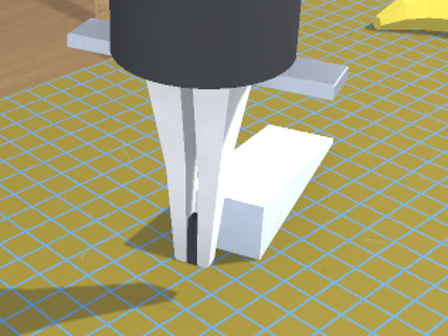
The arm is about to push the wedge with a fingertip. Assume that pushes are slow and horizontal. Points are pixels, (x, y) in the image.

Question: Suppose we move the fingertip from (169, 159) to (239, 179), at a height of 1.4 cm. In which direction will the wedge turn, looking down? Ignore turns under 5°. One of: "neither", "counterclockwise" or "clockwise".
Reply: counterclockwise
